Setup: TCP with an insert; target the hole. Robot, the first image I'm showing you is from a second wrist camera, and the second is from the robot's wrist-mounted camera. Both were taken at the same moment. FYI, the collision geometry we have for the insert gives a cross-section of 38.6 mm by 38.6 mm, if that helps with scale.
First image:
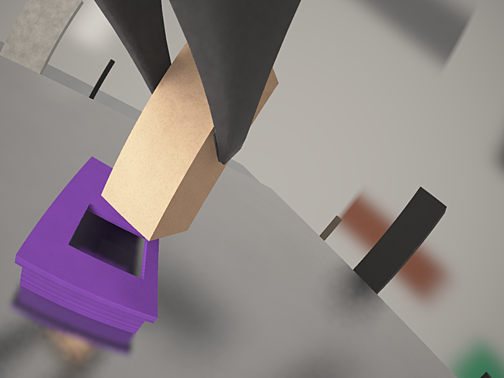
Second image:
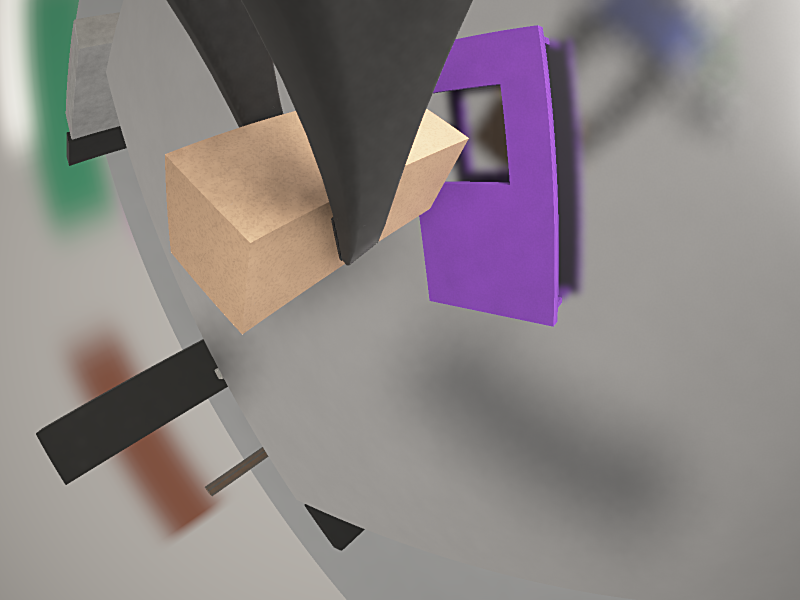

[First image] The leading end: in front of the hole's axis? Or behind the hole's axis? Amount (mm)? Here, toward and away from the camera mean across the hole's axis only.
3.9 mm behind
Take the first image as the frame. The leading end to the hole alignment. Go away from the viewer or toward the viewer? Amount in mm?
3.9 mm toward
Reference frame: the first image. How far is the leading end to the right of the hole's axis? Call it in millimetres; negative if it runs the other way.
9.7
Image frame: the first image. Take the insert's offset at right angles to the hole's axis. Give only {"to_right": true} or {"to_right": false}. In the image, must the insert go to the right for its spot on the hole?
{"to_right": false}
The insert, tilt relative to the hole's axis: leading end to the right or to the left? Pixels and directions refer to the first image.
right
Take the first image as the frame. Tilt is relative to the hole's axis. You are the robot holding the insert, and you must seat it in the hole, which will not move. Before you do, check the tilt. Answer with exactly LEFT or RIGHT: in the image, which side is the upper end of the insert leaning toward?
LEFT
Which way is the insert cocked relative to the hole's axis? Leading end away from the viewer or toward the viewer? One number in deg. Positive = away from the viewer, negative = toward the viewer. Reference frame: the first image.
-6
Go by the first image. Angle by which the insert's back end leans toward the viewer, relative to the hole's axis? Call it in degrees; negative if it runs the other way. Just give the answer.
-6
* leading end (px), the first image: [145, 214]
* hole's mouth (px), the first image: [113, 238]
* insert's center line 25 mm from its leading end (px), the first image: [166, 175]
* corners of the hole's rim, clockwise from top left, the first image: [89, 203], [148, 233], [143, 279], [68, 244]
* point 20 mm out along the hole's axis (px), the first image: [126, 212]
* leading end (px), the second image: [413, 149]
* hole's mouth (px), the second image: [461, 136]
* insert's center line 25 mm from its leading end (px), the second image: [376, 164]
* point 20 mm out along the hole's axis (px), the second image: [436, 141]
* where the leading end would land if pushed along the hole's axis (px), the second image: [443, 143]
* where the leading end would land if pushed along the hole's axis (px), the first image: [129, 243]
